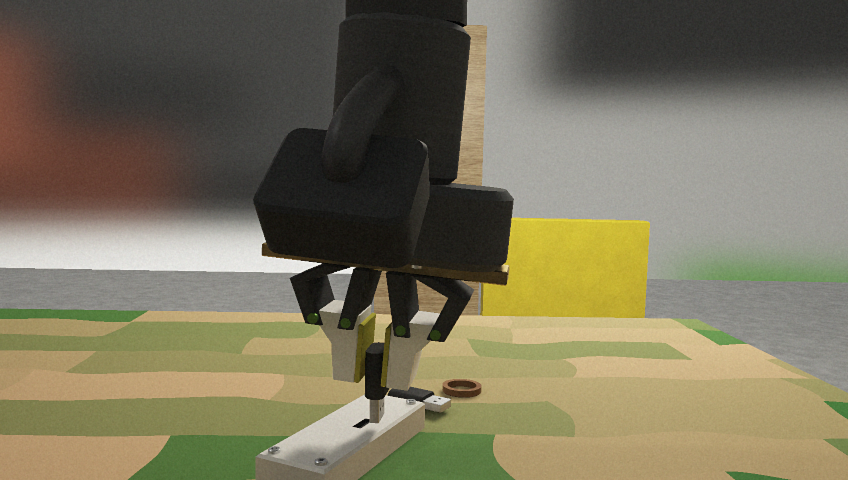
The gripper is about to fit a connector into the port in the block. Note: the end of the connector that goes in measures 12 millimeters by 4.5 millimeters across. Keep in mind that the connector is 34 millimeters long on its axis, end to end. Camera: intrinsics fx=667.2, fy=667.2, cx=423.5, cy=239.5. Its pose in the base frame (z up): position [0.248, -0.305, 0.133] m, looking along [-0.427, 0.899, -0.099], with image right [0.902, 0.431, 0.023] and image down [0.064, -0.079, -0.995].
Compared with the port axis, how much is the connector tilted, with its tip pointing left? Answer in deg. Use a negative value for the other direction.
0
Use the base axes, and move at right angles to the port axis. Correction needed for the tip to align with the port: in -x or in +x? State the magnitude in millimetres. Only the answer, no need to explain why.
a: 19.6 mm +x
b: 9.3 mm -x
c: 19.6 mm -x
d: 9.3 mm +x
b
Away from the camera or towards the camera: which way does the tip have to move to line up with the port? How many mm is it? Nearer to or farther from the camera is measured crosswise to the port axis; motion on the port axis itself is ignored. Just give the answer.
7.4 mm away
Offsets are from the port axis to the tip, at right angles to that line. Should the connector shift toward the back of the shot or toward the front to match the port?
Toward the back
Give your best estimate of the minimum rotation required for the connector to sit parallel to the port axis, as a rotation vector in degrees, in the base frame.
[-3, -1, 0]
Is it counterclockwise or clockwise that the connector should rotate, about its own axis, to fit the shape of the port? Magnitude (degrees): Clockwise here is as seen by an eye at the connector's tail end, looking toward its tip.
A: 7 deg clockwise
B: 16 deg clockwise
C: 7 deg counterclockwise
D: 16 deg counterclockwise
B
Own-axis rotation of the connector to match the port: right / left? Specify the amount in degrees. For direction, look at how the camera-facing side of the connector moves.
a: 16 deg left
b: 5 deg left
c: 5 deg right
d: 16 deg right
a
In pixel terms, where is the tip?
(377, 418)
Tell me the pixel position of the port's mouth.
(363, 423)
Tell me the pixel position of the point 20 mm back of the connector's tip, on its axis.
(377, 376)
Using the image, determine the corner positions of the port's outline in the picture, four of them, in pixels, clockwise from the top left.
(351, 426), (365, 418), (373, 420), (360, 428)
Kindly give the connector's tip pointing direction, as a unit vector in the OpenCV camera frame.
[-0.02, 0.99, 0.15]
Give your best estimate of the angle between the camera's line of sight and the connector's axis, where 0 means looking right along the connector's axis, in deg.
67
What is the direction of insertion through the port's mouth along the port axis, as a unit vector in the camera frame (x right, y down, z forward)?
[-0.02, 0.99, 0.10]
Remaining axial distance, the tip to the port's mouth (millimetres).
5.3 mm
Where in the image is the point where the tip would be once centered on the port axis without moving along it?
(363, 412)
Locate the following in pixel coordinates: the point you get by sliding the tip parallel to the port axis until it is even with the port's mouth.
(376, 429)
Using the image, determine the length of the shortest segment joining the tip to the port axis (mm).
9.8
